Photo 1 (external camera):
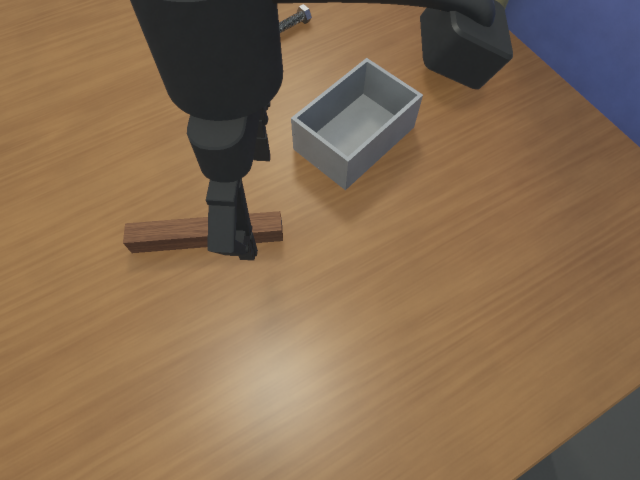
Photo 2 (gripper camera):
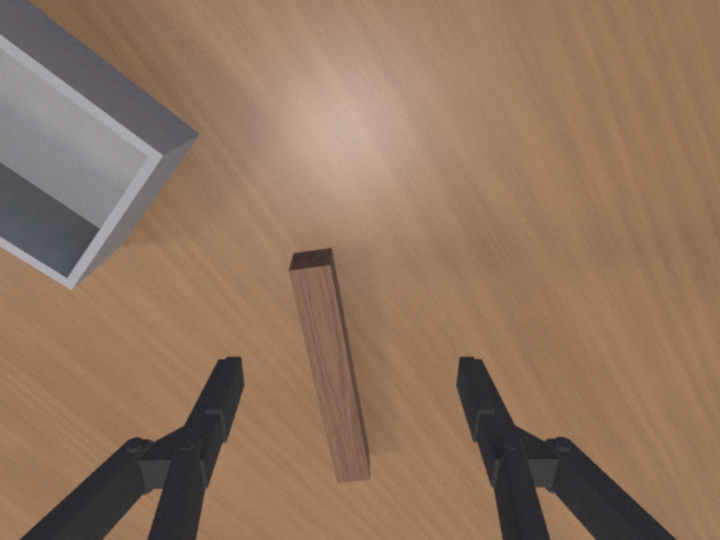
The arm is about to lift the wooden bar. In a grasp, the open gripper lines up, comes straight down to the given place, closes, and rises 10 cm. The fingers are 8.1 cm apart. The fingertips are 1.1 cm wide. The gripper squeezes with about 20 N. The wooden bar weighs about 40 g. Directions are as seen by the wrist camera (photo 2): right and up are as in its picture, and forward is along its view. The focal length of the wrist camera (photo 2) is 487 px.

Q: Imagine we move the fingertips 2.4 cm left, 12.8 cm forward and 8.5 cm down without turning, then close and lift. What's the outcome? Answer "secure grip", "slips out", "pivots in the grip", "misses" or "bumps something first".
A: secure grip
